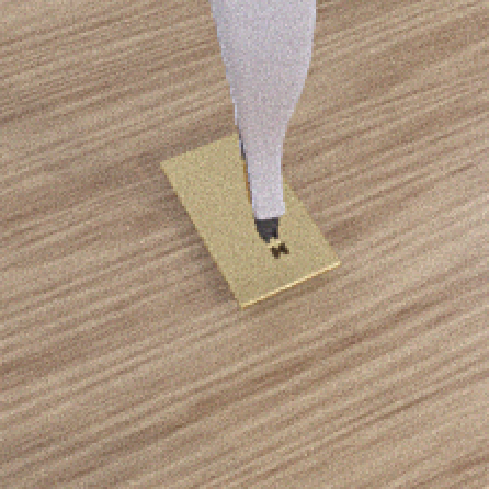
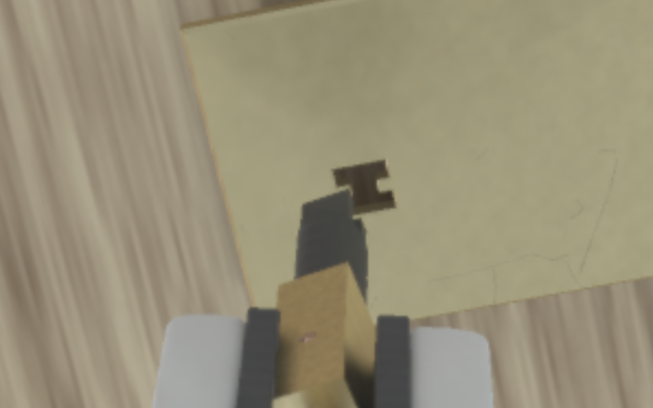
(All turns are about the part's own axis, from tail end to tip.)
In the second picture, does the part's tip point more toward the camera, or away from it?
Away

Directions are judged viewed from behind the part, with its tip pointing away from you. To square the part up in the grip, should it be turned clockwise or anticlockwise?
Clockwise

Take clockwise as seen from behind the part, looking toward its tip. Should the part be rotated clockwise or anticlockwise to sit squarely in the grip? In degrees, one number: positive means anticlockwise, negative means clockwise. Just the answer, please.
-24
